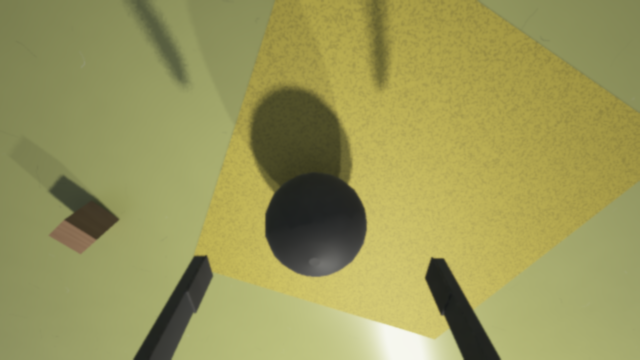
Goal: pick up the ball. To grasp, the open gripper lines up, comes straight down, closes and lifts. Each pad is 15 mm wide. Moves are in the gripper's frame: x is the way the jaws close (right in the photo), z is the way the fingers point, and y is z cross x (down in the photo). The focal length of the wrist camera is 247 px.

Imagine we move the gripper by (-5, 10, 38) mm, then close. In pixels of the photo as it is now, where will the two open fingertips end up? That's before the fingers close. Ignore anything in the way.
(228, 229) and (394, 231)

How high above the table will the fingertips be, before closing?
41 mm

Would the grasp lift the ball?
Yes.

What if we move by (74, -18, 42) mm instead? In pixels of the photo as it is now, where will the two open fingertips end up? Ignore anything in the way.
(352, 192) and (529, 193)

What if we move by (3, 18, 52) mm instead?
(247, 226) and (398, 227)
